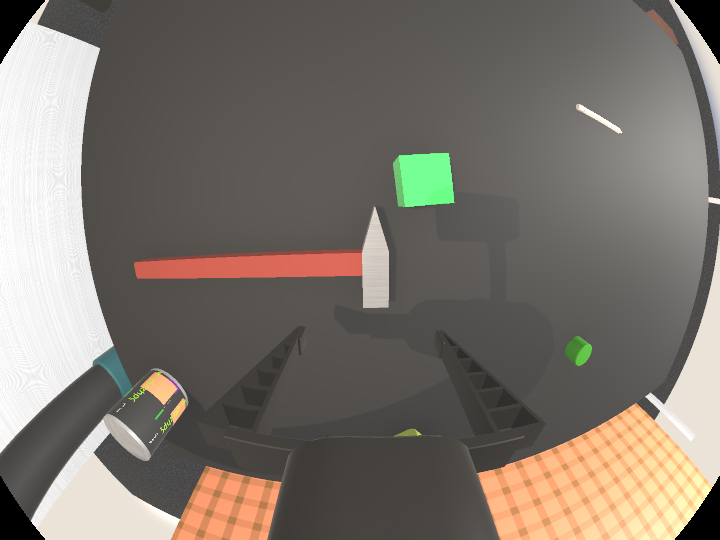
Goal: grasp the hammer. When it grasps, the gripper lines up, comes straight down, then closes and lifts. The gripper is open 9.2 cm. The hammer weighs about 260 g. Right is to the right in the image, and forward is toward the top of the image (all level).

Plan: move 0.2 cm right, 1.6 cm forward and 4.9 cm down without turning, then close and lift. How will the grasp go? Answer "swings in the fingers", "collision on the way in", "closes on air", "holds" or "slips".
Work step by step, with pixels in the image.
Open fingertips: (319, 290) and (424, 294)
Their height above the table: 0.6 cm
Way in: clear.
The fingers overlap it by 1.5 cm from their tips.
Width at the pads: 2.0 cm
Once gripped, the pads press on it head-on.
Weight: about 260 g
Center of mass: (347, 265), 3.4 cm horizontally from the middle of where it's gripped
The pads can hold that.
Answer: holds
